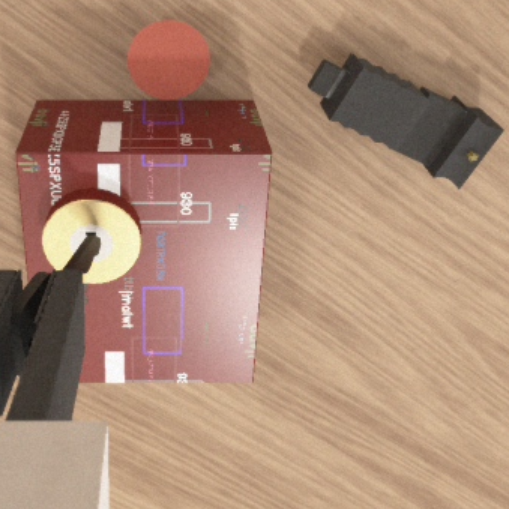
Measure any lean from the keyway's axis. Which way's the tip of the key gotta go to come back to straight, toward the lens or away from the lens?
Away
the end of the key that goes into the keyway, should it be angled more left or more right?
left
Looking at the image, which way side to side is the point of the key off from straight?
Right
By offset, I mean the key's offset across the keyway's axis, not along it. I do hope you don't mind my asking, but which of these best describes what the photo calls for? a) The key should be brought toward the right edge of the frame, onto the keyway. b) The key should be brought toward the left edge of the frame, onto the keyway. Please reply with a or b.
b
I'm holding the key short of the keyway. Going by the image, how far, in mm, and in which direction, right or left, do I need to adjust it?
1.6 mm, left
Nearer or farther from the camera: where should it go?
farther
